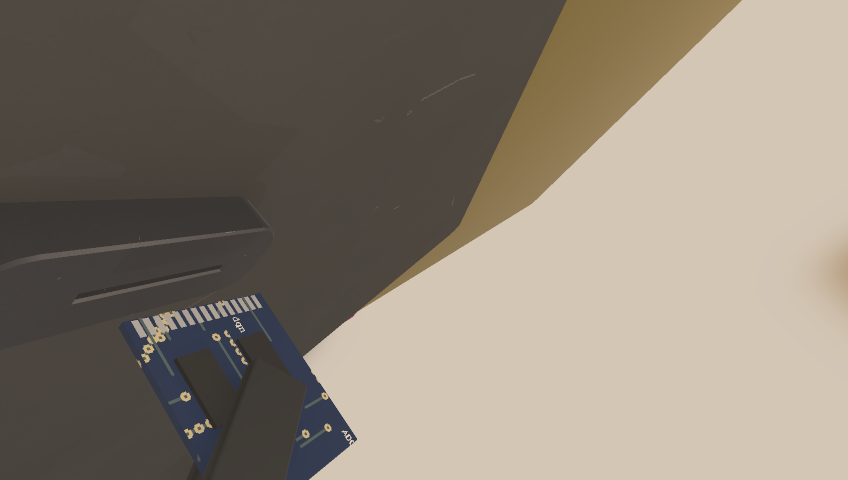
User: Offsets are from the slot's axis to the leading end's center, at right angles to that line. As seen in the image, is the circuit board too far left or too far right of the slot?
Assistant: Too far right

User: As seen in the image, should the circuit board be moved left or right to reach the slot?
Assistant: Left

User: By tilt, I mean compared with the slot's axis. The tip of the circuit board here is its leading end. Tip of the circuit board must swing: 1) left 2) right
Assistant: 1

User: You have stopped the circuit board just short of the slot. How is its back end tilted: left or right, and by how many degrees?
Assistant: Left, 4.4°

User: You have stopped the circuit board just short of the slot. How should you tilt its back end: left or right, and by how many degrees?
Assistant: Right, 4.4°

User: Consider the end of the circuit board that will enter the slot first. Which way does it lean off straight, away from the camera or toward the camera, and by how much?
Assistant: Away from the camera, 1.8°
